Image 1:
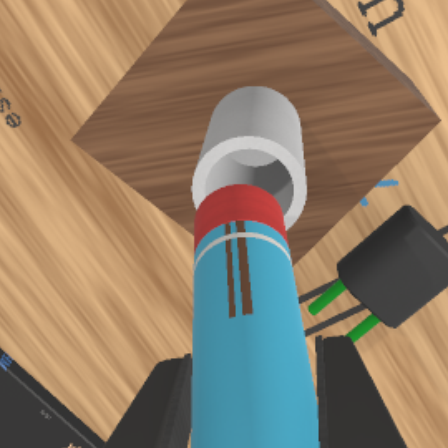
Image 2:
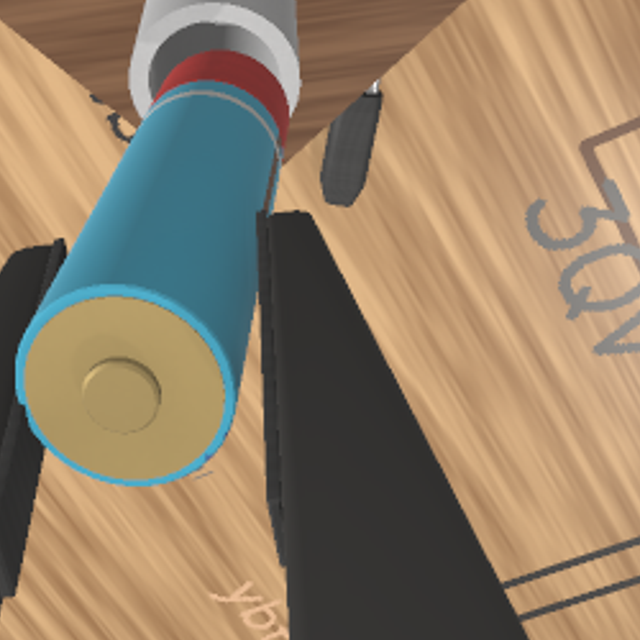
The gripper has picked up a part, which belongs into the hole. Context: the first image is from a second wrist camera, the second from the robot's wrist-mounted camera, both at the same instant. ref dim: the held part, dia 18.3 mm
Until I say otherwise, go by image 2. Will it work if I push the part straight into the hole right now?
Not yet. Tilt the part's back end 6° to the right and 8° further from the camera, pivoting on its tip. Shift the part 1.6 mm to the left and 1.8 mm further from the camera. Then push it straight in.
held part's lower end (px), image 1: (239, 221)
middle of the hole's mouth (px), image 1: (249, 190)
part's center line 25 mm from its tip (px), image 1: (245, 299)
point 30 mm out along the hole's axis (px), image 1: (243, 253)
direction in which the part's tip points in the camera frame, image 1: [-0.10, -0.50, 0.86]
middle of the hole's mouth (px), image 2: (214, 81)
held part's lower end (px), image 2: (223, 112)
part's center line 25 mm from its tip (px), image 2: (196, 187)
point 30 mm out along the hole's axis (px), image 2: (204, 193)
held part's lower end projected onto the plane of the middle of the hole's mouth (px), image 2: (225, 71)
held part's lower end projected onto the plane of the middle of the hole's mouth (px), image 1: (241, 197)
